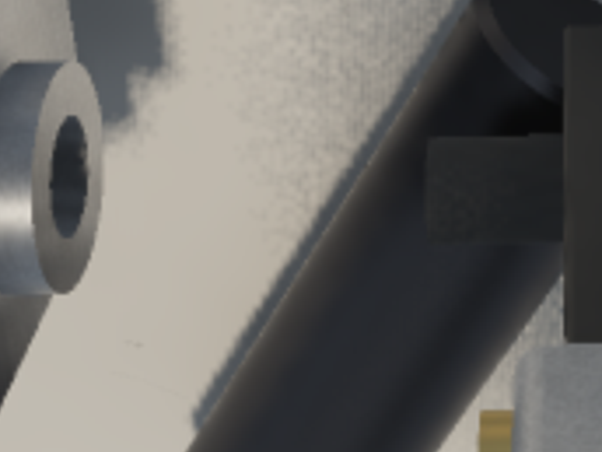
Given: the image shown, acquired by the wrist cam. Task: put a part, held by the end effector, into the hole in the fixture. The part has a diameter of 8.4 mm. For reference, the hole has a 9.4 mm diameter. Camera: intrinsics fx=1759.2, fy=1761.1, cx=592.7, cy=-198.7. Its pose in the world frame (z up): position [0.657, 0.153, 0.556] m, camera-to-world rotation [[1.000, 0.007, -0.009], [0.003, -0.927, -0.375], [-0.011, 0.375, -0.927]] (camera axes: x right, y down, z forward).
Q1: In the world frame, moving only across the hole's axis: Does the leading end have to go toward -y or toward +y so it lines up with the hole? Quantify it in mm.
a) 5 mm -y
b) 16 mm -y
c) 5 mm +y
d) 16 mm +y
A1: c
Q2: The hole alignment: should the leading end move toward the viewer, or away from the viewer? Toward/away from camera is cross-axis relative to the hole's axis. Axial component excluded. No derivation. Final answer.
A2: toward
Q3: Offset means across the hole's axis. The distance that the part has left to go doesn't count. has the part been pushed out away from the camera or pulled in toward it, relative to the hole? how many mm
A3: pushed out away from the camera, 7 mm
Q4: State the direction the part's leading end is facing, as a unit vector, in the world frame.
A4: [-1.00, -0.03, 0.00]
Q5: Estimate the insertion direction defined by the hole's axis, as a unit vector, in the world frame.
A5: [-1.00, -0.03, 0.00]
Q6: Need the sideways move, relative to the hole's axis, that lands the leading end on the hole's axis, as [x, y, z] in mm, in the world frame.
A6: [-0.2, 5.0, 4.5]
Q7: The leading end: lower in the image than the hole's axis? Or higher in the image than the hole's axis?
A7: lower
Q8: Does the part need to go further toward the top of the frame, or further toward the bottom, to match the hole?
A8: Further toward the top
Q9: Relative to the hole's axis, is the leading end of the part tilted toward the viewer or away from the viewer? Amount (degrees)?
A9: 0°
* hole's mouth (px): x=69, y=176
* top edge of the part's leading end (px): x=431, y=137
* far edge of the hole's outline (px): x=88, y=176
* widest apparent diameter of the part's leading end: 107 px
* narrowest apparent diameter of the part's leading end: 12 px
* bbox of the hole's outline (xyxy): [49, 115, 88, 239]
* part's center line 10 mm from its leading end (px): x=555, y=188
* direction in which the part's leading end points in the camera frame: [-1.00, 0.02, 0.02]
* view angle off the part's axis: 83°
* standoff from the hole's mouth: 27 mm
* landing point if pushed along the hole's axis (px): x=94, y=197
